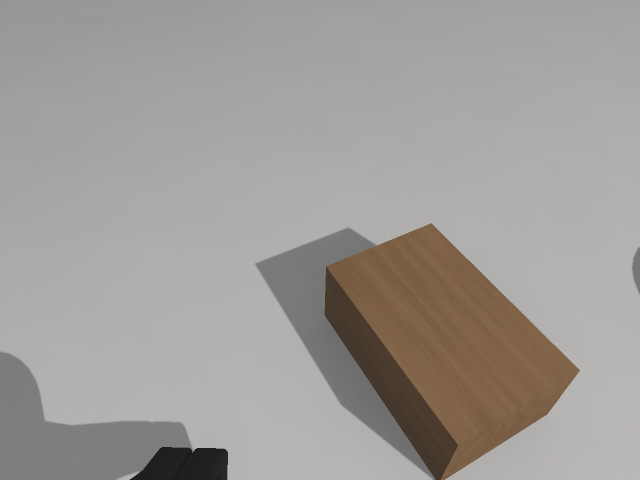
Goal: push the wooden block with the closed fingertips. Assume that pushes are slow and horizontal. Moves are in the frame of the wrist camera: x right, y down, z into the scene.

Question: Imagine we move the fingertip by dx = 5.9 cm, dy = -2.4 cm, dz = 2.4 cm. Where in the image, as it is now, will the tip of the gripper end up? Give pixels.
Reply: [401, 354]

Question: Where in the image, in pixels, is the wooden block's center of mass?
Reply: [434, 339]

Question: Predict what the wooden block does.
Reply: It slides along with almost no turn.

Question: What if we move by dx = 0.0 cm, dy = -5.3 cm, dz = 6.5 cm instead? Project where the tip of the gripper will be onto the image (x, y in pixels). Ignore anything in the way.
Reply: [234, 257]

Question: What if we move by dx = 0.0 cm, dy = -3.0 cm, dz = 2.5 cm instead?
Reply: [213, 335]

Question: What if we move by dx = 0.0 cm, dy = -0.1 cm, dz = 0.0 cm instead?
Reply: [193, 461]
